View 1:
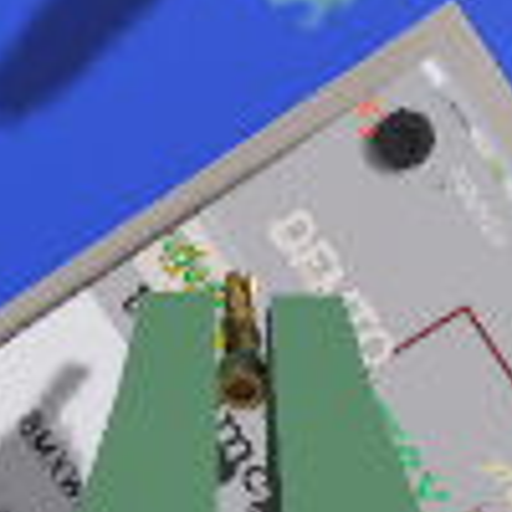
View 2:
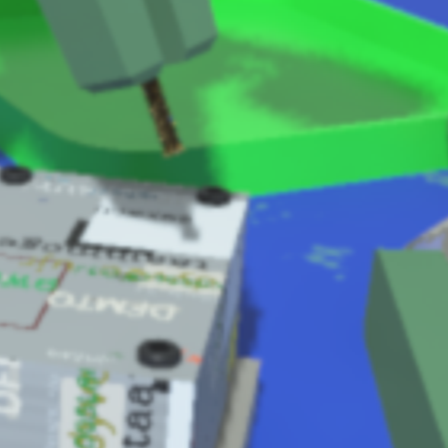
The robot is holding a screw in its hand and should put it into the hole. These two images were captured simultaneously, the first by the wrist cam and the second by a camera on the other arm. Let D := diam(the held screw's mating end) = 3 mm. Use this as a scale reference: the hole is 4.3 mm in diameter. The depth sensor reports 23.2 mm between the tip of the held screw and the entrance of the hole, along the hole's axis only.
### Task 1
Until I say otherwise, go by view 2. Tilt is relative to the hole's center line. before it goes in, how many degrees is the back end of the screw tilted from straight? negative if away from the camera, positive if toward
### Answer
-8°
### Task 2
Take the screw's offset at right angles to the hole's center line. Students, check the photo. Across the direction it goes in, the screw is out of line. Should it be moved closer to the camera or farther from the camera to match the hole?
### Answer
Farther
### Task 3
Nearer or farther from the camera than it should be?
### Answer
nearer
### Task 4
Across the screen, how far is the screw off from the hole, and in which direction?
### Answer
5.1 mm to the right
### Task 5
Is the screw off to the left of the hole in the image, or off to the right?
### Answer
It's off to the right.
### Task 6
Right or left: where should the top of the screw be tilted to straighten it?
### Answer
right
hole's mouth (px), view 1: x=239, y=341
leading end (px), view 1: x=238, y=282
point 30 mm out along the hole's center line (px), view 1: x=185, y=403
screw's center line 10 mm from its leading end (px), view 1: x=239, y=339
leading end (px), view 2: x=173, y=152
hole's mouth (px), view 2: x=130, y=275
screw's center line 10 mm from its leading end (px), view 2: x=150, y=84
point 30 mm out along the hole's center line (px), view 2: x=142, y=83
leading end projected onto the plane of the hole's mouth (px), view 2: x=163, y=303
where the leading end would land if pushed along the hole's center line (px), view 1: x=273, y=248
